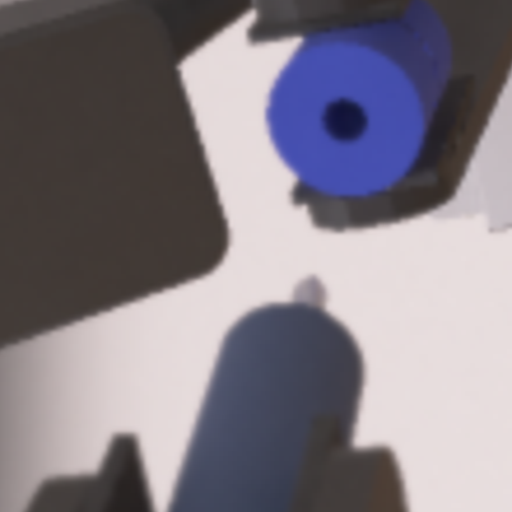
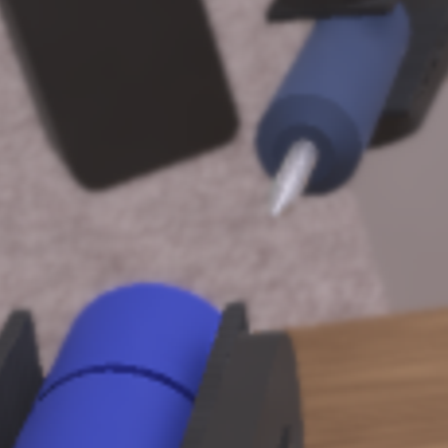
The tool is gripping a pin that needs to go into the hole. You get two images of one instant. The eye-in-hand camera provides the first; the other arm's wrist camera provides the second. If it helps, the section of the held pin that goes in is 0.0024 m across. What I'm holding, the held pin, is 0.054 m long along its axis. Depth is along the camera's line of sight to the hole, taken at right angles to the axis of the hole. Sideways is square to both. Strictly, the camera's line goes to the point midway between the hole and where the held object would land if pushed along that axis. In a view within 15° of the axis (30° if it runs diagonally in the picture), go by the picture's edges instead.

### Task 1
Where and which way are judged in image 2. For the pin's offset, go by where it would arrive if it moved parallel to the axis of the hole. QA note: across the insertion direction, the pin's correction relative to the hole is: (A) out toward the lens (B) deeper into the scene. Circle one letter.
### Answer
B

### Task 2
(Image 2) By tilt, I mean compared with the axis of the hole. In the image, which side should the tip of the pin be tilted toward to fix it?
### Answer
Right

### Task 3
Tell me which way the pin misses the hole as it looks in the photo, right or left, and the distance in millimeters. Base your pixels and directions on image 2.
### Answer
Right, 4.6 millimeters

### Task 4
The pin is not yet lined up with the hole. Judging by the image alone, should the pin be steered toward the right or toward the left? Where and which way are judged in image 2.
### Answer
Toward the left

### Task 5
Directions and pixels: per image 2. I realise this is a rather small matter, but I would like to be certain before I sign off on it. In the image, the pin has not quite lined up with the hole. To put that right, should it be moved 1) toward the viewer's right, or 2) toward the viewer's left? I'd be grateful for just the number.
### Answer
2
